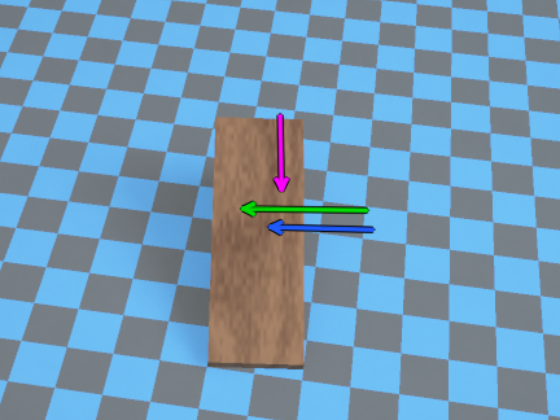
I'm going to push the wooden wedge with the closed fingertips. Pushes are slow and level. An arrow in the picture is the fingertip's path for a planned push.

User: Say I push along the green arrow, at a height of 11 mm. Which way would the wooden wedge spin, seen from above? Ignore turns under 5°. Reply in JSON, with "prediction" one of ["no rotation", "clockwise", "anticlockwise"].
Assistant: {"prediction": "anticlockwise"}
